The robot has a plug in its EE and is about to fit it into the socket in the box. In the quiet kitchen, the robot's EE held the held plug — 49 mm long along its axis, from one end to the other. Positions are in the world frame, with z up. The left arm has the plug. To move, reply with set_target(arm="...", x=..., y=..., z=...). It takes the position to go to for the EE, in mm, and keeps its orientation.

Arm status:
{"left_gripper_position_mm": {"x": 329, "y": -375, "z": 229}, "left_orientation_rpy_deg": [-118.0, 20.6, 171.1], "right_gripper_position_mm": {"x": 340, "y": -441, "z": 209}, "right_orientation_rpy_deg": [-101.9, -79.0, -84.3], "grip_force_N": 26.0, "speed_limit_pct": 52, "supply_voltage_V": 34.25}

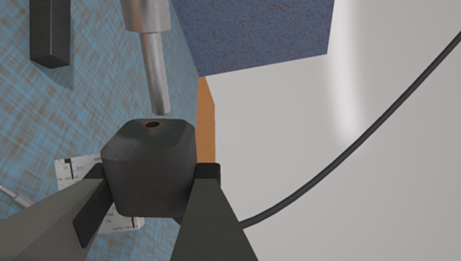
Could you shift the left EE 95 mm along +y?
set_target(arm="left", x=329, y=-280, z=229)
